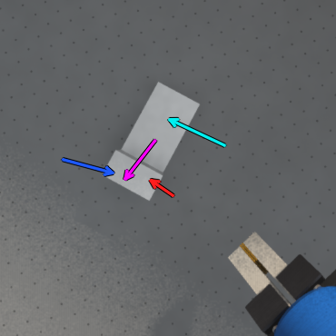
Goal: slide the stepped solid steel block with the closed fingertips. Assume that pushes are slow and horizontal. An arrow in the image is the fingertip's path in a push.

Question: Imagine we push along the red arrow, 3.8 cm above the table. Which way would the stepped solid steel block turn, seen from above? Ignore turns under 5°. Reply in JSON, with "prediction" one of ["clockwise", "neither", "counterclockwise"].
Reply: {"prediction": "clockwise"}
